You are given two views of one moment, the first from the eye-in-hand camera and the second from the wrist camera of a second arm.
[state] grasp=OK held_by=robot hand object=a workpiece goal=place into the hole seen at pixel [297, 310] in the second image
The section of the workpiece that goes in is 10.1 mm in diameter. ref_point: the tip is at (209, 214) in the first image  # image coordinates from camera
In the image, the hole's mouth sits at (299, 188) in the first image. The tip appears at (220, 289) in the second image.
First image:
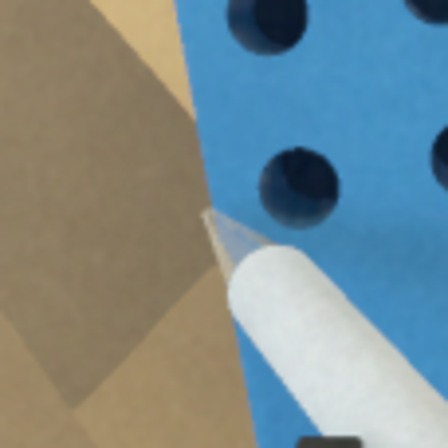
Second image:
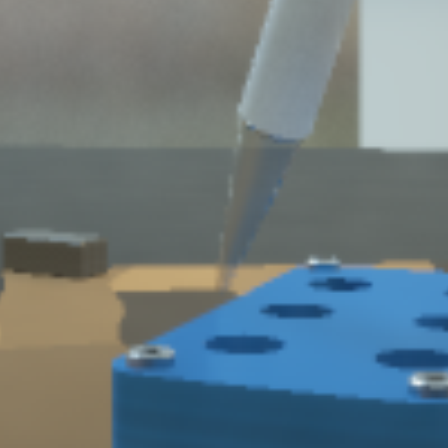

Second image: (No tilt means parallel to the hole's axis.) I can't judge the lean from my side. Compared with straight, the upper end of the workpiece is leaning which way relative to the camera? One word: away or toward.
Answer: toward
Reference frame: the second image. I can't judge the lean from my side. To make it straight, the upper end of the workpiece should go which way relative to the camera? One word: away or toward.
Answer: away
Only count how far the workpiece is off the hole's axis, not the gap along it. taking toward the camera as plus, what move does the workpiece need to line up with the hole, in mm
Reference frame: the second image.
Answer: +3 mm
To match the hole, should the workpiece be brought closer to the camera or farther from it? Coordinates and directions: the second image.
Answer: Closer
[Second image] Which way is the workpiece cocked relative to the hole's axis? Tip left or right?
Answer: Left
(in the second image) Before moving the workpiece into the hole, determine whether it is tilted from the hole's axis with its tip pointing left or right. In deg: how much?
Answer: Left, 16°
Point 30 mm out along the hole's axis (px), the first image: (274, 221)
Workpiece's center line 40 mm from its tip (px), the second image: (291, 68)
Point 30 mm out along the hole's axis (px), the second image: (300, 124)
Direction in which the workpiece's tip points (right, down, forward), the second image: [-0.27, 0.85, 0.44]
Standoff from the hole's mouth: 3 mm
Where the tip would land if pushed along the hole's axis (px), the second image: (220, 306)
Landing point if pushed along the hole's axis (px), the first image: (212, 211)
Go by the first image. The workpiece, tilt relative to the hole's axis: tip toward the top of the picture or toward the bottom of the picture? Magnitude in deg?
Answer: Up, 9°
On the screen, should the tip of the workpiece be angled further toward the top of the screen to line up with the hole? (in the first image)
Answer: No
